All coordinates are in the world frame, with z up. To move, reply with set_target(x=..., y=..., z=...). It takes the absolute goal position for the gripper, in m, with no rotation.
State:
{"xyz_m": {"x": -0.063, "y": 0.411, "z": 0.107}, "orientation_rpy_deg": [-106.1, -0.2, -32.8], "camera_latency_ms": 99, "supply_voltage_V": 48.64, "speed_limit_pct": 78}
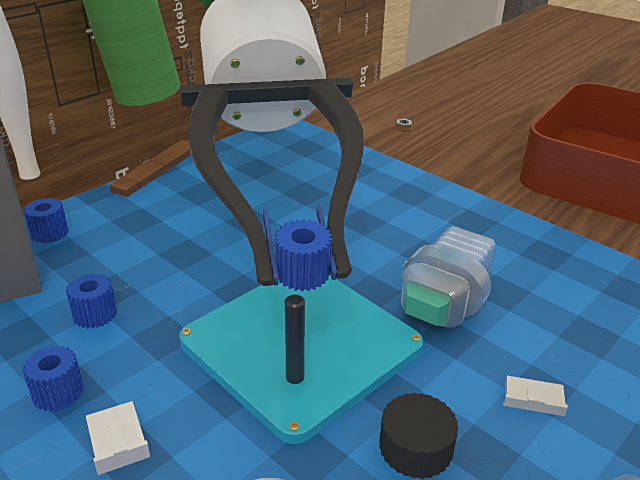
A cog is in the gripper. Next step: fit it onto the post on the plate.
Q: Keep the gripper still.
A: set_target(x=-0.063, y=0.411, z=0.107)
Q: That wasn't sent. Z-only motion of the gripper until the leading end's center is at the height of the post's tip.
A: set_target(x=-0.063, y=0.411, z=0.093)
